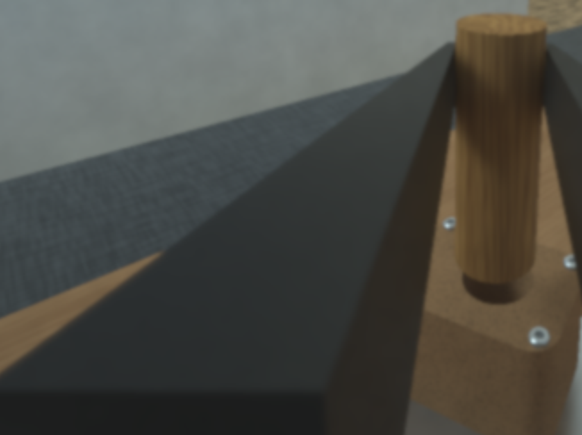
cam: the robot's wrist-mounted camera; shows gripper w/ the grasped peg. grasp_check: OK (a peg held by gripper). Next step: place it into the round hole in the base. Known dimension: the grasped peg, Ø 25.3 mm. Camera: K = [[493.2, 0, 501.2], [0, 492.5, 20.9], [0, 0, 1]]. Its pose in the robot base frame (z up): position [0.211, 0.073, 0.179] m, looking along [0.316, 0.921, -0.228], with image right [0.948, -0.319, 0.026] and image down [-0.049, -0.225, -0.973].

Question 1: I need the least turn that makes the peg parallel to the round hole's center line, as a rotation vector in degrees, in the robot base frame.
[0, 0, 0]

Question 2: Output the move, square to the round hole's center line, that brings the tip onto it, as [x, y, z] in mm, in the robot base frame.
[6.4, 15.4, 0.0]

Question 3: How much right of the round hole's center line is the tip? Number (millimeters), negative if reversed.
-1.1

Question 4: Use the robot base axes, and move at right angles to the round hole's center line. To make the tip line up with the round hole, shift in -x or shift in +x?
+x

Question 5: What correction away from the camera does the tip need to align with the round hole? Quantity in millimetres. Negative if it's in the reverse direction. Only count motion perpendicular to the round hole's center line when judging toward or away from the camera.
+16.6

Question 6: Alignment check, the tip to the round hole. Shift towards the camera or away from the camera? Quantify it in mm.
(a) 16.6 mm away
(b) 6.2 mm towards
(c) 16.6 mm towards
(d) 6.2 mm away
a

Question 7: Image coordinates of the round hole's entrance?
[497, 276]

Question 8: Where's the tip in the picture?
[495, 253]

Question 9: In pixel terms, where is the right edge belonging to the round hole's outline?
[533, 277]

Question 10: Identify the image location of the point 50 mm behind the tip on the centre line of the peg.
[499, 102]

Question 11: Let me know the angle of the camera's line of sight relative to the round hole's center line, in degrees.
49 deg

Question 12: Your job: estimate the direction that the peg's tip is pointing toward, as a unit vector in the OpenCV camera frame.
[-0.03, 0.97, 0.23]

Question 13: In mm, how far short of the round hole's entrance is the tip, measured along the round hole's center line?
22.8 mm

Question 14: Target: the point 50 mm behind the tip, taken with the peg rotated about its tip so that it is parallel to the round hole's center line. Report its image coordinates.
[499, 102]

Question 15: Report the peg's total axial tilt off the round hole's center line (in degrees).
0 deg
